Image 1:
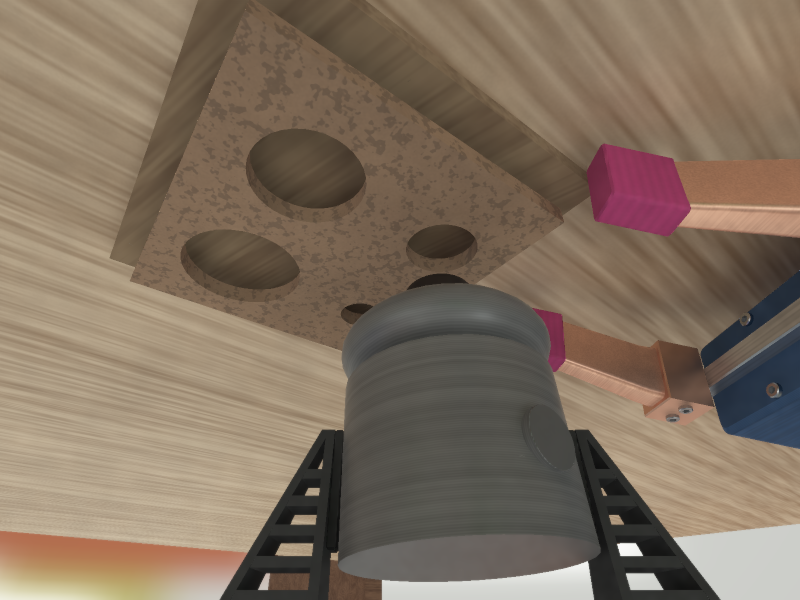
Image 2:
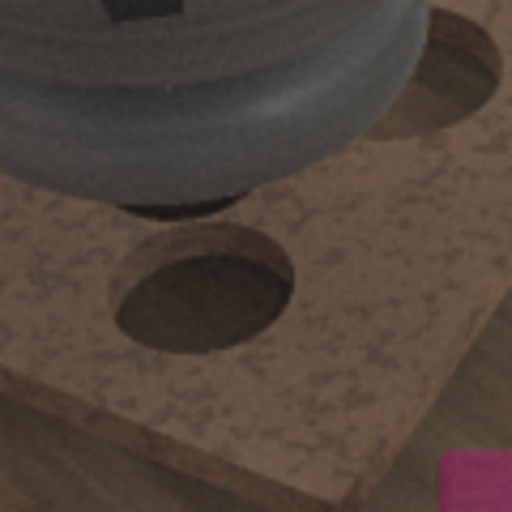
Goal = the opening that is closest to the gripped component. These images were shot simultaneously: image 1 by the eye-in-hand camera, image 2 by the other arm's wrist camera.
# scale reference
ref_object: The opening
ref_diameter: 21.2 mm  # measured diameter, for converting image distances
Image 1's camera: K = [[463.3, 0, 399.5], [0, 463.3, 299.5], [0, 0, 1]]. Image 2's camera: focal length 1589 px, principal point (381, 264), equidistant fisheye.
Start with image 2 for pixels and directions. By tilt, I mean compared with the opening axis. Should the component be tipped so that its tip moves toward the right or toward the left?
Its tip should move toward the right.
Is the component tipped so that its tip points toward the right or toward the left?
Its tip points toward the left.
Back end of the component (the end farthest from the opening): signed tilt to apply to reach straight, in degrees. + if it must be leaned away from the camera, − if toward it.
2.1°
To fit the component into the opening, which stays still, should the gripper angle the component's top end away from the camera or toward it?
Angle the top end 2.1 degrees away from the camera.
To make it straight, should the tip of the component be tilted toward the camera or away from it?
The tip should be tilted 2.1° toward the camera.
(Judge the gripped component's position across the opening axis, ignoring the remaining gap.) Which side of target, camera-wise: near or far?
Far.
